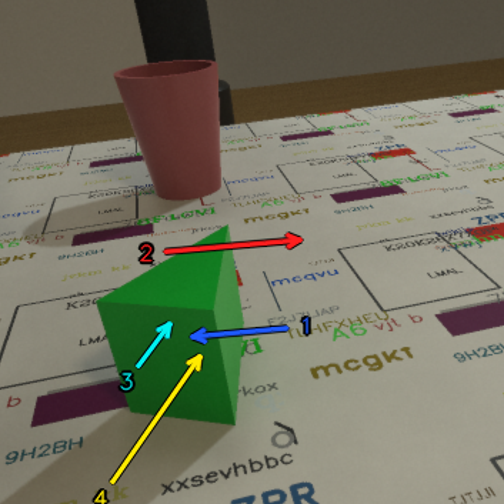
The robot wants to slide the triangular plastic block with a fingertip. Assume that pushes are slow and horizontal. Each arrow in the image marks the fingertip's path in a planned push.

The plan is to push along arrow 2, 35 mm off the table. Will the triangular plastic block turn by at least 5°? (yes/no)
yes
